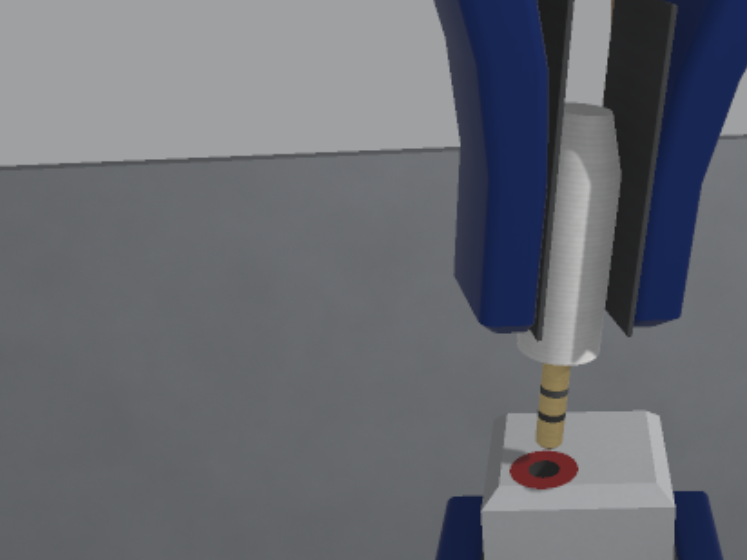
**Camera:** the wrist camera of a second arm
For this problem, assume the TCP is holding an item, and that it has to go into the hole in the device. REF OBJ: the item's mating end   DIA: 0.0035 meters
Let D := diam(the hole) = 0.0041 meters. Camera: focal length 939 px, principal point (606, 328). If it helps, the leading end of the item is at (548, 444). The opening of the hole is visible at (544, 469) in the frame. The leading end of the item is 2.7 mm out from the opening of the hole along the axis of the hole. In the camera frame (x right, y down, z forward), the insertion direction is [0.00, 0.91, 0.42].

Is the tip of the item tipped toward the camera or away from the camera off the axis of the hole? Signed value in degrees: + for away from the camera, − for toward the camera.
0
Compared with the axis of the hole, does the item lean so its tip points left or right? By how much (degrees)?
left, 7°
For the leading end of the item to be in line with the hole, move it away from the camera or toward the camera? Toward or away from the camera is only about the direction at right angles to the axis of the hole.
toward
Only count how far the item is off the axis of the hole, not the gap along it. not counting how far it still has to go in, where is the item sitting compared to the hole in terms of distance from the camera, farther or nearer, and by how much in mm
farther, 1.7 mm
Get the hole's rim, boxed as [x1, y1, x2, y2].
[528, 460, 559, 478]
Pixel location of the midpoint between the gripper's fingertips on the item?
(563, 309)
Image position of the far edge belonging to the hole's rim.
(543, 460)
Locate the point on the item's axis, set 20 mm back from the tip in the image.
(563, 301)
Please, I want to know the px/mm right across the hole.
7.8
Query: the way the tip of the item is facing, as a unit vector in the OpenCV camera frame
[-0.11, 0.90, 0.41]
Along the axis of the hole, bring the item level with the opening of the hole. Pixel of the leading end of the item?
(549, 461)
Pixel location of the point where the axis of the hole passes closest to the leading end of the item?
(543, 451)
